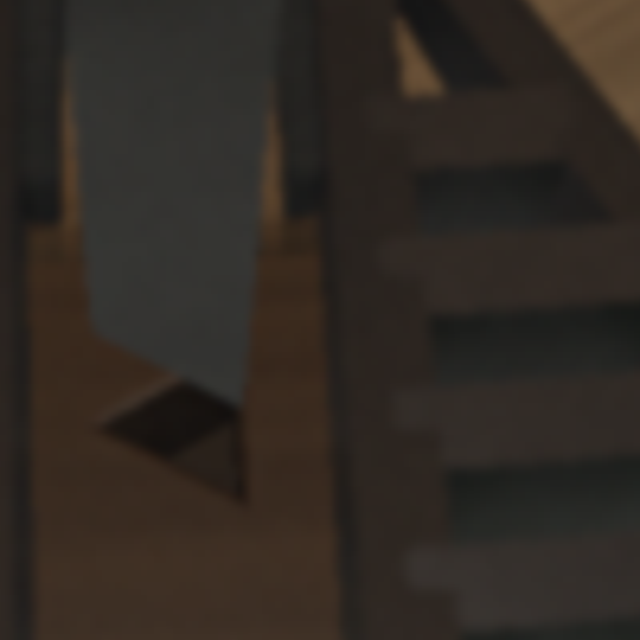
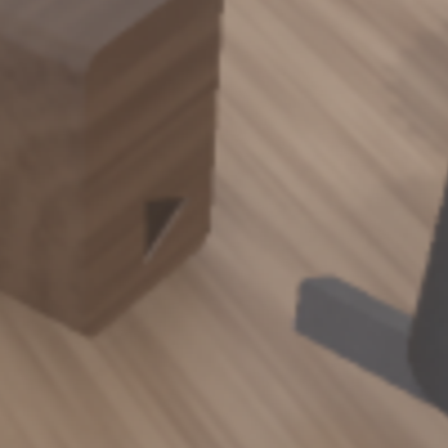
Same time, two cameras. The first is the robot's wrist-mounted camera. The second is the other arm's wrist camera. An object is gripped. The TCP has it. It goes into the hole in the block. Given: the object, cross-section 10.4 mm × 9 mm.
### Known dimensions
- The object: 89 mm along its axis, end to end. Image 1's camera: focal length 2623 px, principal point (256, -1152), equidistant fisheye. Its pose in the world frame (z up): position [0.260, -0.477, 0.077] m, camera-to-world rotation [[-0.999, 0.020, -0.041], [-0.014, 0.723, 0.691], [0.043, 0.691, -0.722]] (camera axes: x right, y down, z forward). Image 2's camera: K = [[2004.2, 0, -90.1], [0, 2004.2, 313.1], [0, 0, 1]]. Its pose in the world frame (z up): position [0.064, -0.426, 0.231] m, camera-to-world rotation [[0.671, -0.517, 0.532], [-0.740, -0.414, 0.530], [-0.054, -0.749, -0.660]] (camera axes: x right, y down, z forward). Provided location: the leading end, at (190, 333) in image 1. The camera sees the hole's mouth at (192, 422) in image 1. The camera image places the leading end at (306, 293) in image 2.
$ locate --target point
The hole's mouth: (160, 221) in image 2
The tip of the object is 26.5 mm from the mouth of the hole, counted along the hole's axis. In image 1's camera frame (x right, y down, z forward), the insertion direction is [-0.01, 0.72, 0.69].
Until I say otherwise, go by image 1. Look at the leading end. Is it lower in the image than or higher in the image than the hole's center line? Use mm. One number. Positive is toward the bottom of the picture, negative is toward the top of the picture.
-0.3
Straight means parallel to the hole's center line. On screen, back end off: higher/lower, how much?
Higher, 2°
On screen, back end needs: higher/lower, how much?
Lower, 2°
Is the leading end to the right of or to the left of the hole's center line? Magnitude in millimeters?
0.1 mm right
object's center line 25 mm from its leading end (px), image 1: (192, 211)
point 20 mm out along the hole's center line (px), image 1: (189, 361)
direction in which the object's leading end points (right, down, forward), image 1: [-0.03, 0.75, 0.66]
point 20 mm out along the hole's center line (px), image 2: (269, 273)
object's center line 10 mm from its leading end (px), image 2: (364, 324)
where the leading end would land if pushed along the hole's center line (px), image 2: (160, 223)
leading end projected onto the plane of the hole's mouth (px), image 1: (192, 418)
